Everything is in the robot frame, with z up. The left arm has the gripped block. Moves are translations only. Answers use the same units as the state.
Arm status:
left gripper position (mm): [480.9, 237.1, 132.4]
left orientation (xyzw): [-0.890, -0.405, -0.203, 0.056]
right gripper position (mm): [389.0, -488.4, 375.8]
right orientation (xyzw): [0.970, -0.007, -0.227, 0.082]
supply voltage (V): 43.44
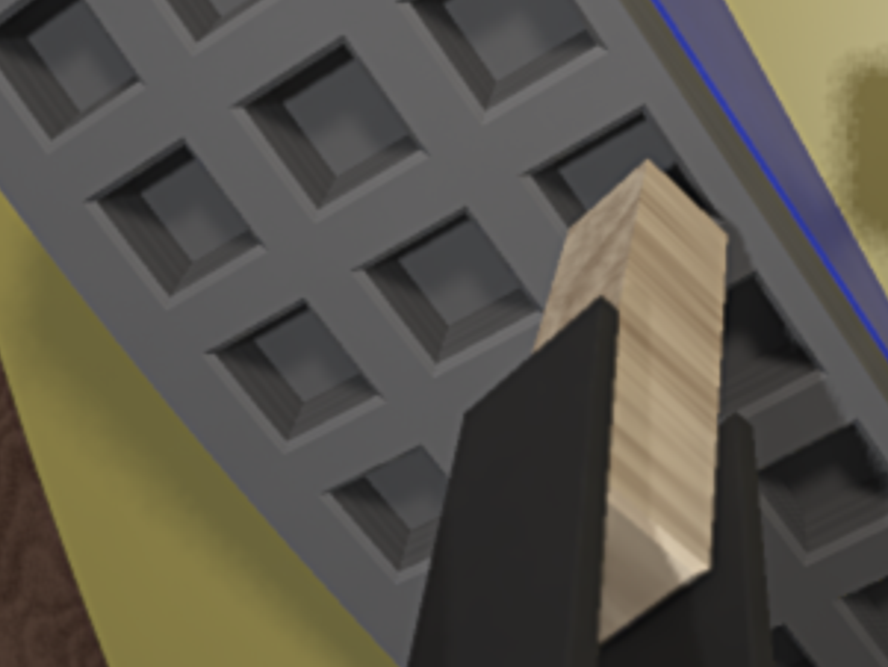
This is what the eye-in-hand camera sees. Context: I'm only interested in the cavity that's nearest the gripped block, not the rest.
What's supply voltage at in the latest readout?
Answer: 43.44 V
